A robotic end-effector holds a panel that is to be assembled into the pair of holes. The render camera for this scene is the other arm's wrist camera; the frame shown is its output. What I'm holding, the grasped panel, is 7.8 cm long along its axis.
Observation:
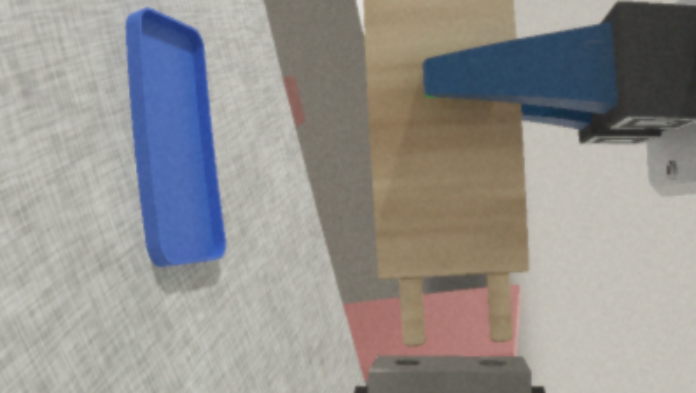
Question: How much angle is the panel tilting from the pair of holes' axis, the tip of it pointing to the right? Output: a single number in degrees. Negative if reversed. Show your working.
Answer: Tip at [457, 342]
50 mm back along its center line: [445, 116]
If it were straight, that would be at [459, 116]
The difference has a component of 14.1 px to the left
At about 4.66 px/mm, that's 14.1 / 4.66 = 3.0 mm
Its tail end leans asin(3.0 / 50) = 3° that way, so its tip points to the right
=> 3
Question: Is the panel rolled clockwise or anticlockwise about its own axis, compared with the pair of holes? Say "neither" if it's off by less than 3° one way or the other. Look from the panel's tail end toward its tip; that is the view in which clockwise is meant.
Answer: neither
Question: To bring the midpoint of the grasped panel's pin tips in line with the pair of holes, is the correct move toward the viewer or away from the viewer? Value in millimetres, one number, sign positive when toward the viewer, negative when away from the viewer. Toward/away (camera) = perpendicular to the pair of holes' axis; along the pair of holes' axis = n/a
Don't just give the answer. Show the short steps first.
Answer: Tip at [457, 342], pair of holes at [450, 362]
Gap along the axis ≈ 5.0 mm
Pushed straight in, it lands at [457, 365]
Its miss has a component of 2.4 px toward the viewer
Scale that way ≈ 0.94 px/mm
Offset = 2.4 / 0.94 = 2.6 mm
=> -2.6
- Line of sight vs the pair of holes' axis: 78°
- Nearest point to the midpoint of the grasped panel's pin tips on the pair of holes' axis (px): [450, 340]
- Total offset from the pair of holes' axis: 3.1 mm
